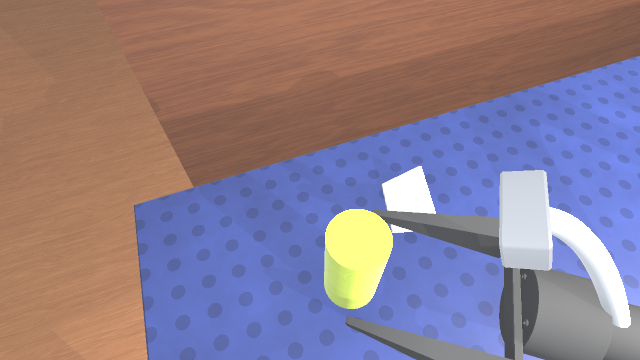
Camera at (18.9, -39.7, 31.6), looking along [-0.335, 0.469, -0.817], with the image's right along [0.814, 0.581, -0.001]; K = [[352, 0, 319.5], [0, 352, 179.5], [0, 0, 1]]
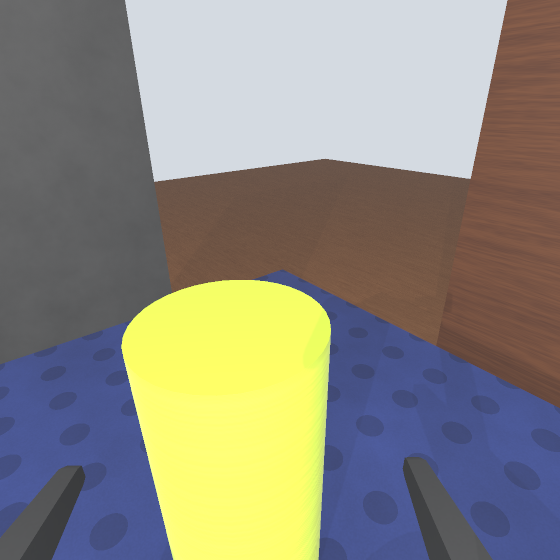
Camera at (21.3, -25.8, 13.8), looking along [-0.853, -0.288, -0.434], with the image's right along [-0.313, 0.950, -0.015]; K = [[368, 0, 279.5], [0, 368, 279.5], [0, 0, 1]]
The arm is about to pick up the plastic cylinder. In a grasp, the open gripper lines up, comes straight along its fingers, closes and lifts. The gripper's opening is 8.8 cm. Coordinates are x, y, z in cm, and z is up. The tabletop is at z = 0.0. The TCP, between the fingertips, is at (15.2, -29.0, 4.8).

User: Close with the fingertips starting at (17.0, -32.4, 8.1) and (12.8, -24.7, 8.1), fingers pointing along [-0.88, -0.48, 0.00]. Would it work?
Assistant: Yes
